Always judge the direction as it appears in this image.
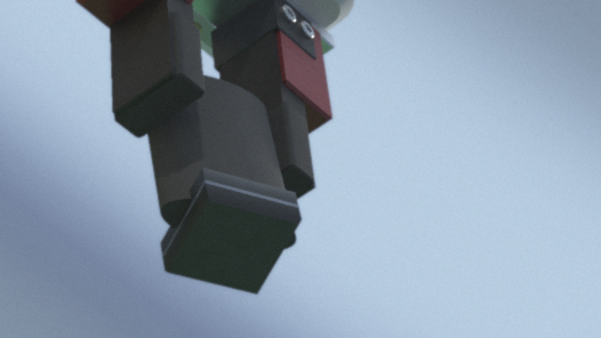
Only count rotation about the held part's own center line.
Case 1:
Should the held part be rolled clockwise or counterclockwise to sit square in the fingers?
clockwise
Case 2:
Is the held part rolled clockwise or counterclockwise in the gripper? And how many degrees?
counterclockwise, 24°
